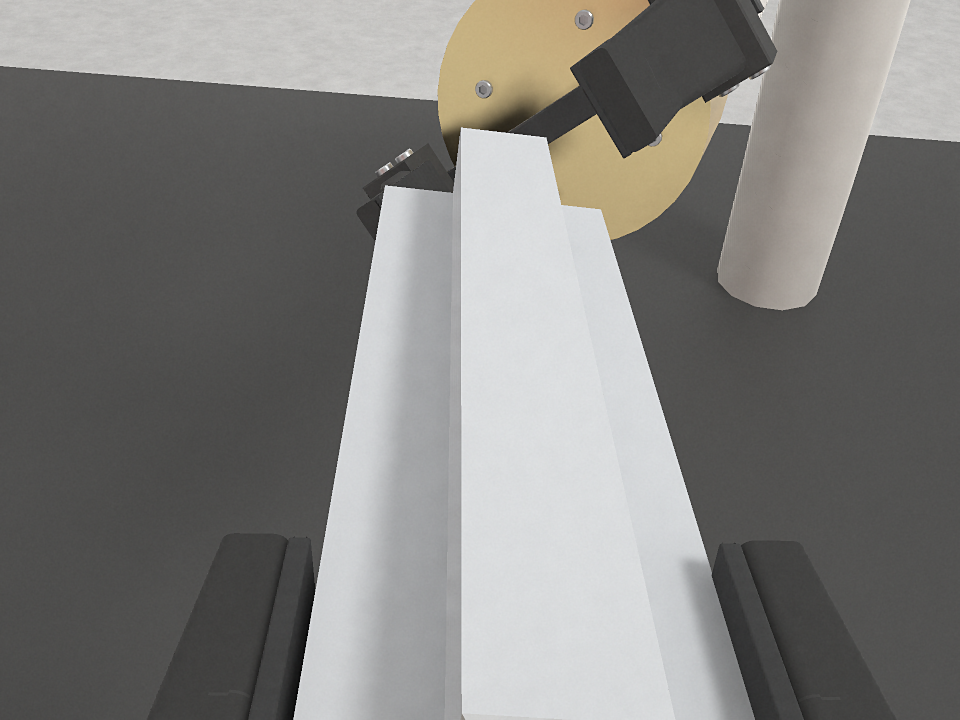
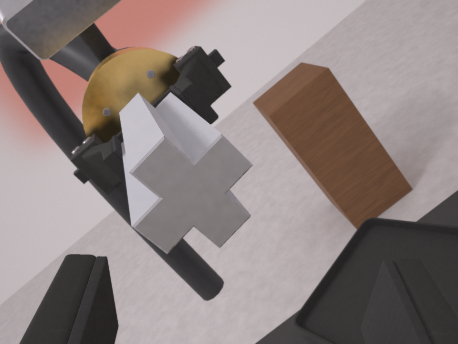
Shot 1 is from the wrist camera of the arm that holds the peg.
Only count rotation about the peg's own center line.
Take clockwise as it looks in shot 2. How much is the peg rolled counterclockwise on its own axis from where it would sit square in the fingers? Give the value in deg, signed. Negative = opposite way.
5

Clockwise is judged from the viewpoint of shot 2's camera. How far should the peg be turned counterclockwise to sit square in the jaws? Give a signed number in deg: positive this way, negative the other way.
-5
